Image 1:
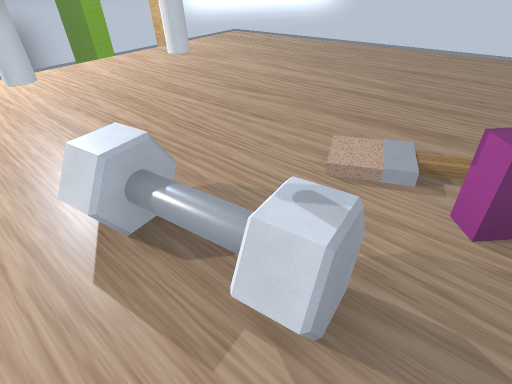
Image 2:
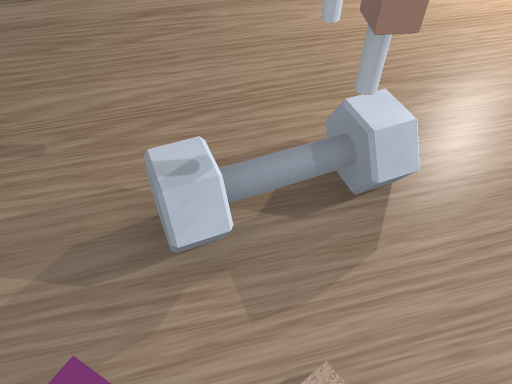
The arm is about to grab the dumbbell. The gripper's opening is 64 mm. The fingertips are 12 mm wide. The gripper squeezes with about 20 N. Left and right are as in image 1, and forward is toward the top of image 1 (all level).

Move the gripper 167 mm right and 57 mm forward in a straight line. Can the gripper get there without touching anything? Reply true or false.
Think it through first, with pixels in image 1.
Path of the gripper's tip: [110, 64] to [410, 31]
Height above the table: 111 mm to 111 mm
Nothing is in the way.
Answer: true
